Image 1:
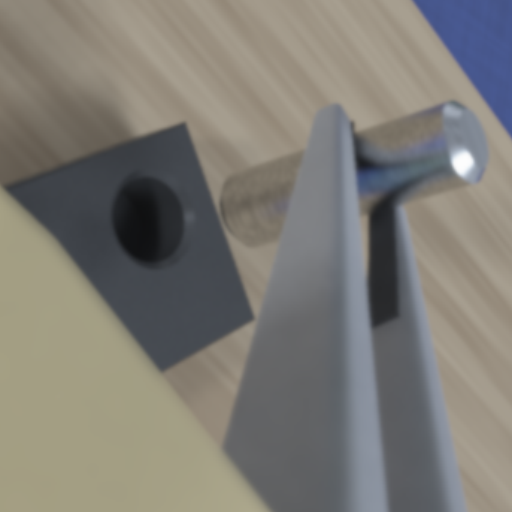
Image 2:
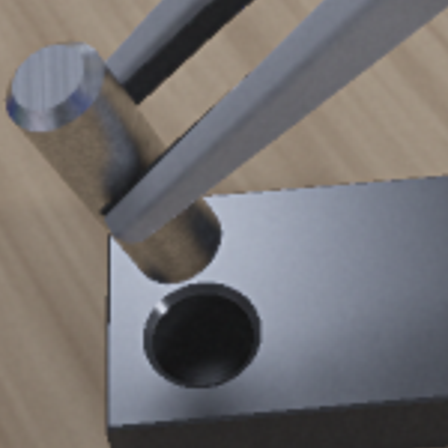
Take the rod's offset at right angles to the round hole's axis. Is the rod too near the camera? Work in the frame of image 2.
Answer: No
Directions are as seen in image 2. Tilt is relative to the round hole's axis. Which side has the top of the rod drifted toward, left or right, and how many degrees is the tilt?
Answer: Left, 16°
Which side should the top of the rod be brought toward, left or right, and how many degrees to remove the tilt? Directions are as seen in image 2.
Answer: Right, 16°
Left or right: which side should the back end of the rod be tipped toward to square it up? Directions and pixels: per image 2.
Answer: Right
